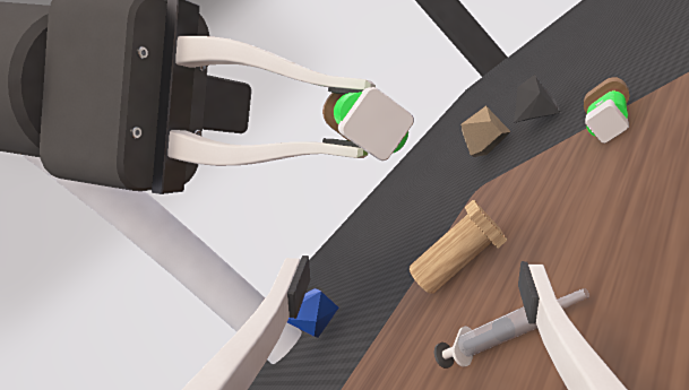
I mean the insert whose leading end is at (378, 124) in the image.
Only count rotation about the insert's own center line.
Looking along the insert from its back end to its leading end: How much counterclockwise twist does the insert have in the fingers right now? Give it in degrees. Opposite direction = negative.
28.9
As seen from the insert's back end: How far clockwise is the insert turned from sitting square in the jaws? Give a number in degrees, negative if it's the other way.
-28.9
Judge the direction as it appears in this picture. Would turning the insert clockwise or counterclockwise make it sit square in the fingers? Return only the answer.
Counterclockwise
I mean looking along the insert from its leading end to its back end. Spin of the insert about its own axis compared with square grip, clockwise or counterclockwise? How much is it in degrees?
Clockwise, 28.9°
